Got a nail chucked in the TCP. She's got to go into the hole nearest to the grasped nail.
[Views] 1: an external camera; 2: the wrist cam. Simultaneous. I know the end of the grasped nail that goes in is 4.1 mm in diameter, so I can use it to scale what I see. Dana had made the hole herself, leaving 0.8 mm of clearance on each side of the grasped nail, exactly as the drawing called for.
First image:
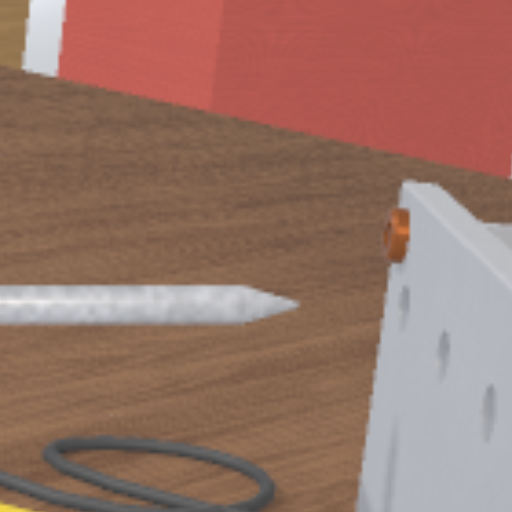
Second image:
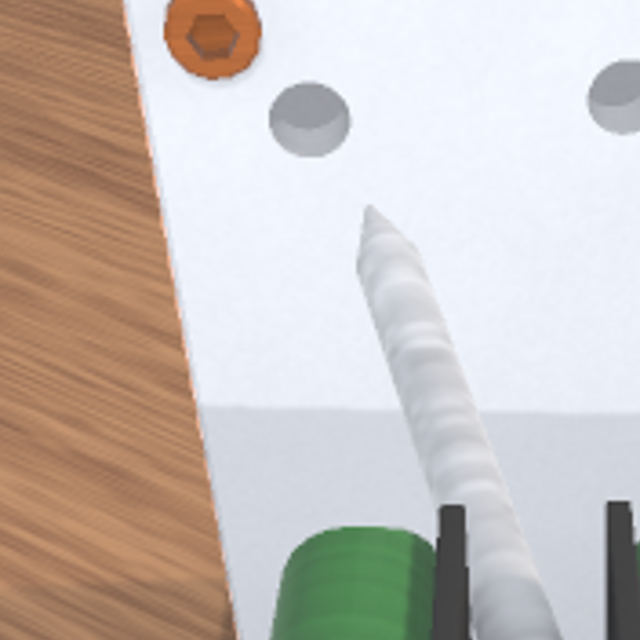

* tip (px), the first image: [297, 304]
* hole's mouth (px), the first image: [403, 309]
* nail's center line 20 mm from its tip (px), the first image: [117, 304]
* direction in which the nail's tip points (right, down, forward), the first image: [0.95, 0.01, 0.31]
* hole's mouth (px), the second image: [309, 120]
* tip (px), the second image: [369, 209]
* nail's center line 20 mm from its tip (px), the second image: [437, 403]
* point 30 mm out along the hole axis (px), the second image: [333, 367]
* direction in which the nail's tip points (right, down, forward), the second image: [-0.27, -0.71, 0.65]
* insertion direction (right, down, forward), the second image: [-0.15, -0.68, 0.72]
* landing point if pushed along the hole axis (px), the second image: [356, 117]
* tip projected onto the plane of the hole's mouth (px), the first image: [409, 315]
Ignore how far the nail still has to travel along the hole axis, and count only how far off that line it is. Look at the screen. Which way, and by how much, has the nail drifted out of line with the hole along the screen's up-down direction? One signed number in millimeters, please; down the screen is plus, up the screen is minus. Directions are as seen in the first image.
+0.7 mm
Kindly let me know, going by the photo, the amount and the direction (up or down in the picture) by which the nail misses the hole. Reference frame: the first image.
Down, 0.7 mm
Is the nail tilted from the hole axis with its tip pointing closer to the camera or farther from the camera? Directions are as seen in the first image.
farther
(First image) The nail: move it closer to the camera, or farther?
Farther
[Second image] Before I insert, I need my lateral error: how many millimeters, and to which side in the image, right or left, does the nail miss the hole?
3.3 mm, right
